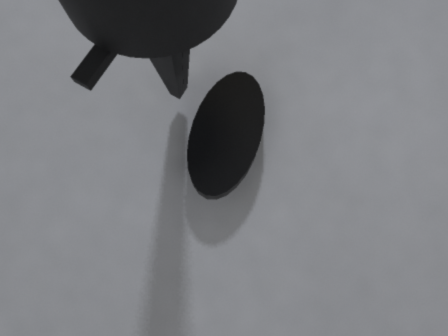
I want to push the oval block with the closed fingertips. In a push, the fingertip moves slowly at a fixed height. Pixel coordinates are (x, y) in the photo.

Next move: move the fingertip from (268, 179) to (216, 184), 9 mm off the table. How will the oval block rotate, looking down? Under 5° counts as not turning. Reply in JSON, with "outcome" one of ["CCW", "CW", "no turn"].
{"outcome": "CW"}
